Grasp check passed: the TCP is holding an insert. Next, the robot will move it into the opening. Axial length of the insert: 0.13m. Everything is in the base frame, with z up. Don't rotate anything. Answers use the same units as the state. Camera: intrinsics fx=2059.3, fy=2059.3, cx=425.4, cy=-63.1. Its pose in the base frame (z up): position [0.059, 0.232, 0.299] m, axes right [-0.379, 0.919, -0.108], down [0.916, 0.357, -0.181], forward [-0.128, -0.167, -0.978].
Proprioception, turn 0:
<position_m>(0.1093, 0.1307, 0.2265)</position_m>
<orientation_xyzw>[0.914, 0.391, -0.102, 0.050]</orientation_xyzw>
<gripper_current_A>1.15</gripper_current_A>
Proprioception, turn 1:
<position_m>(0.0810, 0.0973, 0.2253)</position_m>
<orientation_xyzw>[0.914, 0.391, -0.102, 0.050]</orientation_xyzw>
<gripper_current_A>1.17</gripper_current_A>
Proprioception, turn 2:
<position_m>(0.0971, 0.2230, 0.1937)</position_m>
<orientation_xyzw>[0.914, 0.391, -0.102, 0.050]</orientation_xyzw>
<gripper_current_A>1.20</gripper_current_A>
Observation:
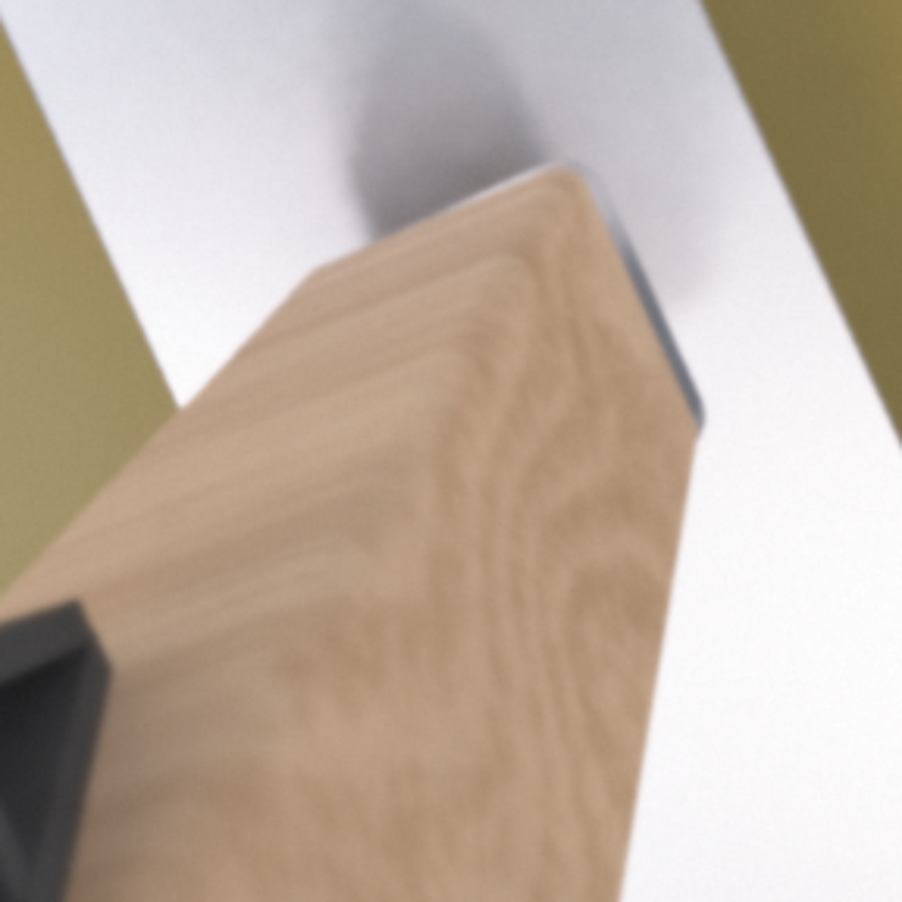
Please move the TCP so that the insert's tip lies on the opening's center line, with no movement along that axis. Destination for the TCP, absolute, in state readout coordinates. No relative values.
(0.1008, 0.2258, 0.1926)
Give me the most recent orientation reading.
[0.914, 0.391, -0.102, 0.050]
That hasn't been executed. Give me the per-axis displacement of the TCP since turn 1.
(0.0161, 0.1257, -0.0316)
